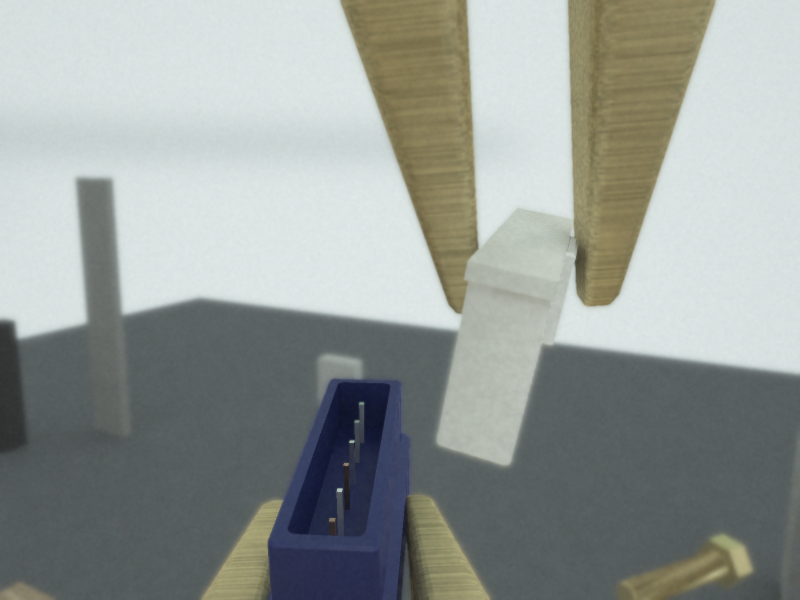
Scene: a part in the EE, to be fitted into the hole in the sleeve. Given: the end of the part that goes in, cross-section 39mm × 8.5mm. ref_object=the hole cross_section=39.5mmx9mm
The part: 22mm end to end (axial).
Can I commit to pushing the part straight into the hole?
No. Tilt the part's back end 9° to the left, pivoting on its leading end. Twist it 13° anticlockwise, as seen from its back end. Move the part 20.6 mm to the left. Then guide it straight in.

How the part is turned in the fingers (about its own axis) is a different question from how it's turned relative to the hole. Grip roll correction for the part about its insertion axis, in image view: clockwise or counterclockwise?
counterclockwise

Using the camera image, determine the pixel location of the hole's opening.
[348, 443]

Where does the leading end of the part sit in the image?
[497, 387]

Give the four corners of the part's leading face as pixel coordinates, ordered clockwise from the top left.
[490, 335], [541, 348], [509, 469], [433, 446]

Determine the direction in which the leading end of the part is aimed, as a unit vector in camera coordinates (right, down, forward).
[-0.16, 0.94, 0.30]

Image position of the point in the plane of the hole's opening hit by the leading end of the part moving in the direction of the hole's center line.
[494, 445]

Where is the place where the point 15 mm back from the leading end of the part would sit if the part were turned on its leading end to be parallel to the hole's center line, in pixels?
[502, 282]

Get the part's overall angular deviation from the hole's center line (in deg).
9
